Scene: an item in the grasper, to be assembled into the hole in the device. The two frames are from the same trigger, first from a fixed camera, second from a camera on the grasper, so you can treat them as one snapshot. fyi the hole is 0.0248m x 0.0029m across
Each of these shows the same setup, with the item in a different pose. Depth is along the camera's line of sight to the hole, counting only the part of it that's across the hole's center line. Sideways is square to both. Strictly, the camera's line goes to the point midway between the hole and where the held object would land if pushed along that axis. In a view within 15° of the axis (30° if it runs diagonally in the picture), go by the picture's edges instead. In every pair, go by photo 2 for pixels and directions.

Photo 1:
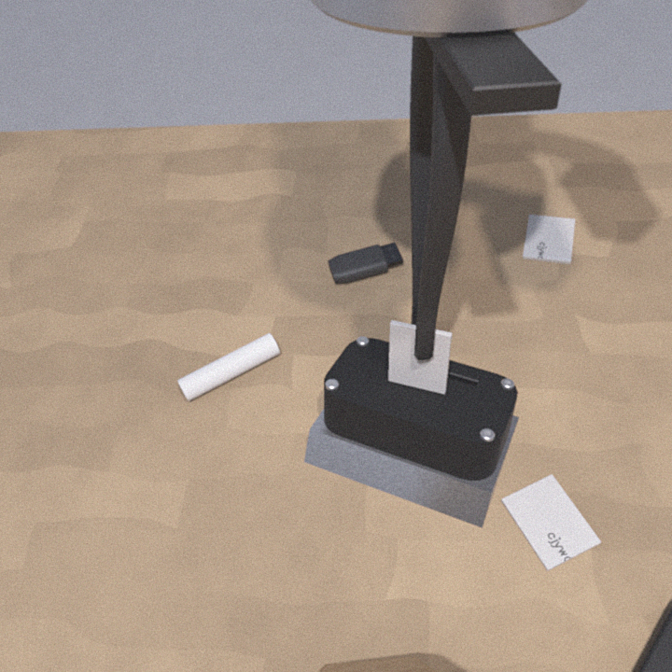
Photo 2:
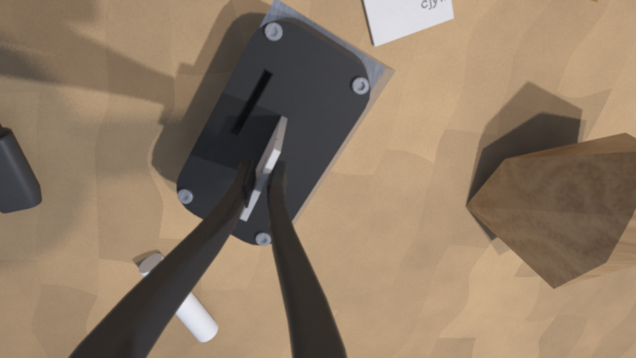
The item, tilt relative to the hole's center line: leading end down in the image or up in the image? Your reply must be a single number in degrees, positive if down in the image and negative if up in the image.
-3
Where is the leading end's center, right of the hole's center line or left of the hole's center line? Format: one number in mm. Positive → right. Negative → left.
+6.2
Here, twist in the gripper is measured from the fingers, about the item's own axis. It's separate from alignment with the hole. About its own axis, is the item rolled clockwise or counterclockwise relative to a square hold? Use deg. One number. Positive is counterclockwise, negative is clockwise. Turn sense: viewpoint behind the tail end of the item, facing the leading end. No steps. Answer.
-26
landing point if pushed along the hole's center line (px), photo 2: (270, 147)

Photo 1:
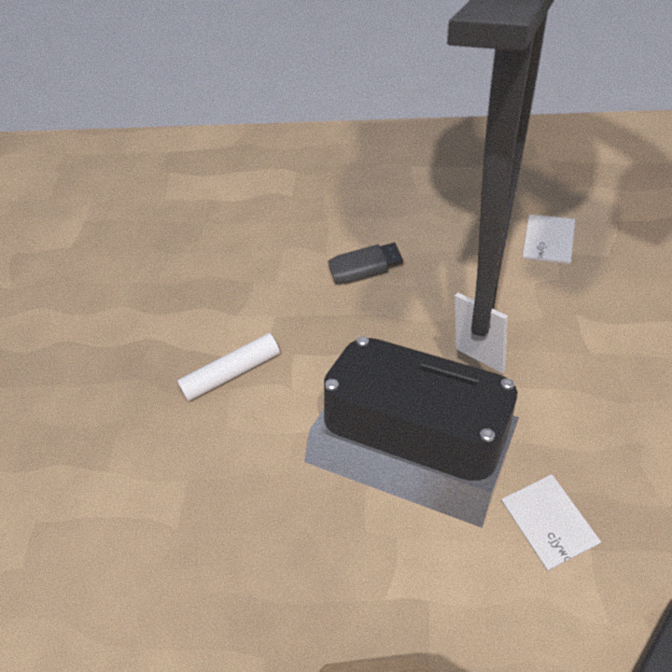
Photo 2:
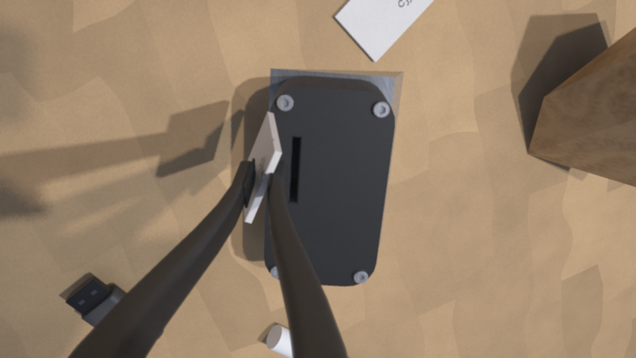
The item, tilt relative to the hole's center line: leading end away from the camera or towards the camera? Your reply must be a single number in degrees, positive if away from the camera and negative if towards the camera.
-3
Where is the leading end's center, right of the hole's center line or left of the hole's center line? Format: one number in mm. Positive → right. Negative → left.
-14.6
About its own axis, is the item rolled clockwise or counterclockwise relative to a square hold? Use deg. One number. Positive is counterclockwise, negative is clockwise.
-24
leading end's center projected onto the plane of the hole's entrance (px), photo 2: (258, 141)

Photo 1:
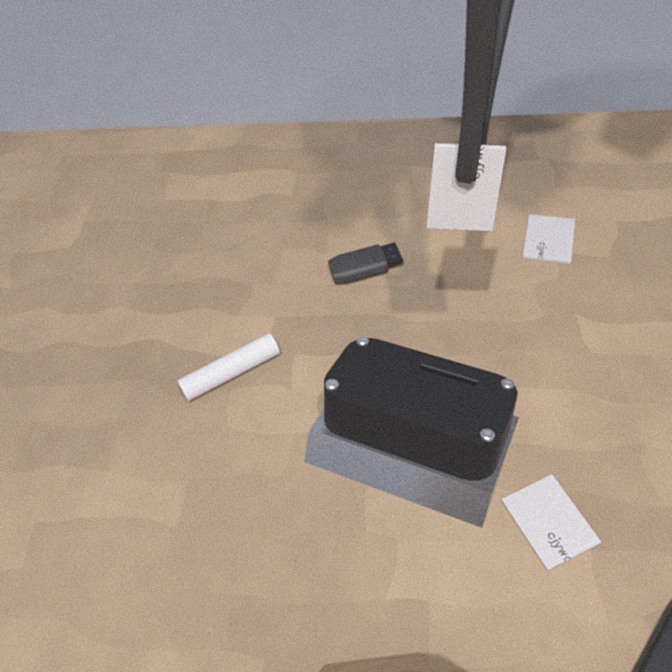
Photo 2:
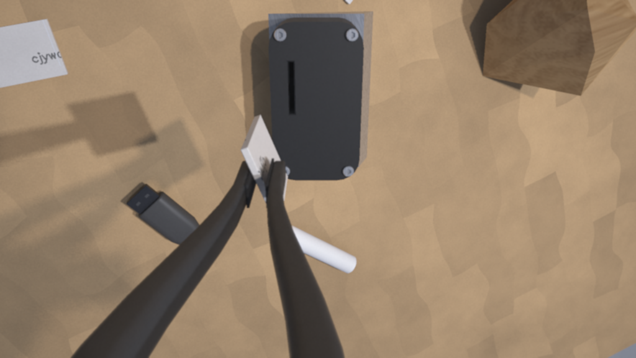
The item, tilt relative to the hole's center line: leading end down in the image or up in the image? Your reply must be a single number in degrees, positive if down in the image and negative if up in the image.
0
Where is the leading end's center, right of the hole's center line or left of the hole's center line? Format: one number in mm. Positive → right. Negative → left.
-3.3
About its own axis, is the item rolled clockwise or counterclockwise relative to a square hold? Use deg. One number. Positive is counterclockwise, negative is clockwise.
+21
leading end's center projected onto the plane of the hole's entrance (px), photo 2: (284, 98)

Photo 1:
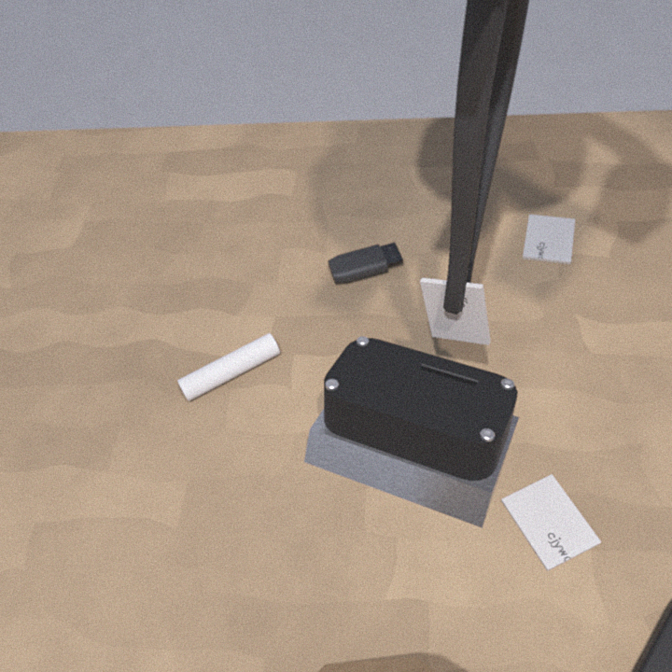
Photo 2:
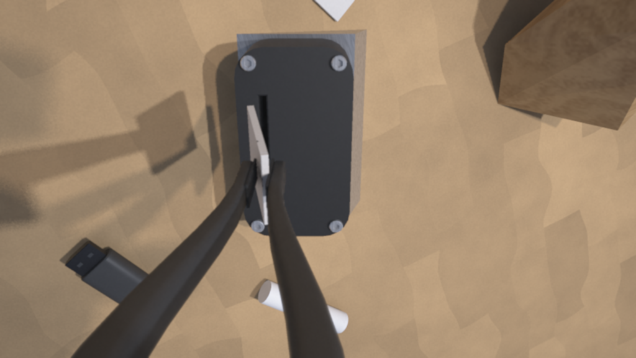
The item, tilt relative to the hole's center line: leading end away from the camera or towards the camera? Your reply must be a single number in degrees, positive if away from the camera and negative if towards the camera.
-4
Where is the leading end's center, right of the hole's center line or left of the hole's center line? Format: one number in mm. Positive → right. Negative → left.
-2.7
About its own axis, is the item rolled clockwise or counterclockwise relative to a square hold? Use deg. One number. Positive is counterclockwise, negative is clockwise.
-1
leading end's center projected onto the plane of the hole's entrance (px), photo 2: (258, 121)

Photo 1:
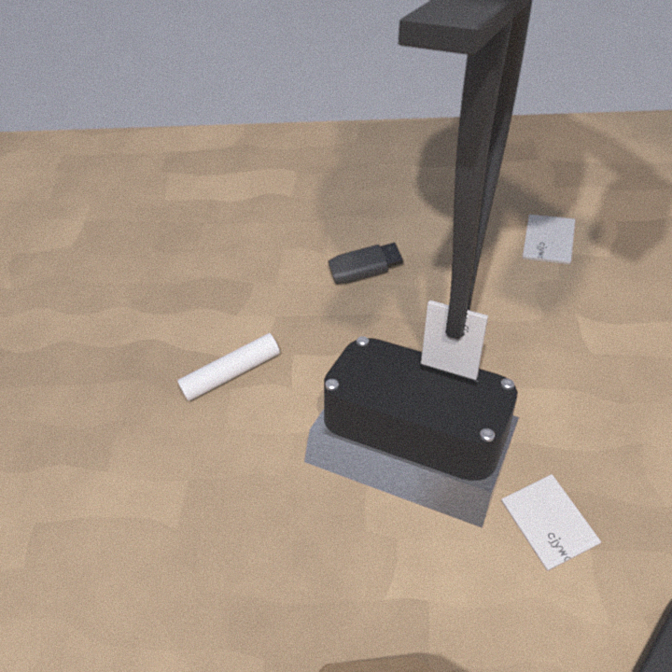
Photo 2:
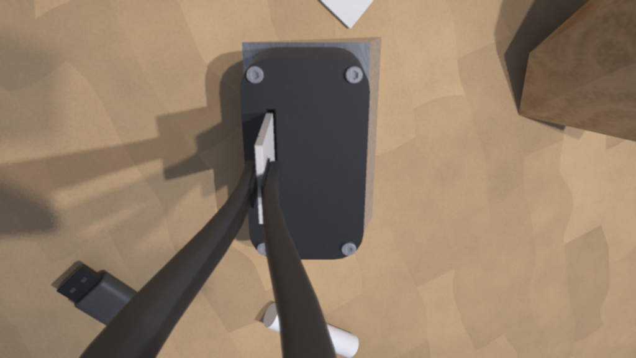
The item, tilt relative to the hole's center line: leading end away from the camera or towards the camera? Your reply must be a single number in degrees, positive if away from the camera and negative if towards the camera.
0
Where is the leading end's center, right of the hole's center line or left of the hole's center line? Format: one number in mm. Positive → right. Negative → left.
0.0
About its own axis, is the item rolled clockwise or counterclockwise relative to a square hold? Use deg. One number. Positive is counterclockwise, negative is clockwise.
0
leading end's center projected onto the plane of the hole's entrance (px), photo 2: (271, 144)
